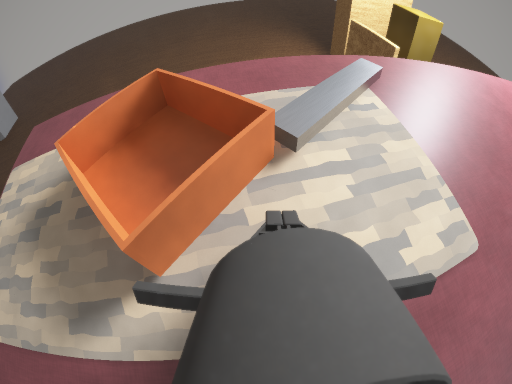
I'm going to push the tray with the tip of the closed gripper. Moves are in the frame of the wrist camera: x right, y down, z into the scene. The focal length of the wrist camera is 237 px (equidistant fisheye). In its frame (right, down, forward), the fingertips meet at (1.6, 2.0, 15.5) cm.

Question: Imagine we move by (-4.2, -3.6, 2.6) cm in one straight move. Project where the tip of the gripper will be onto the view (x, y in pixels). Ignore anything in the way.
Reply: (222, 170)

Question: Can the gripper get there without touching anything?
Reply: No.

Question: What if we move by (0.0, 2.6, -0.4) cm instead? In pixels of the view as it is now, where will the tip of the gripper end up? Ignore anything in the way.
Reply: (280, 260)
